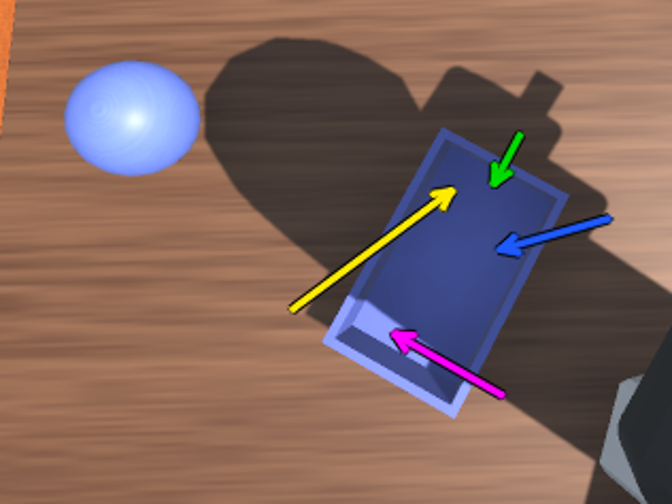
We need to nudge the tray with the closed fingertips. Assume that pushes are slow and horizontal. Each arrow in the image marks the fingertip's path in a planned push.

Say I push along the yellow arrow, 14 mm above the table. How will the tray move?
It slides, and turns clockwise by about 10° (seen from above).
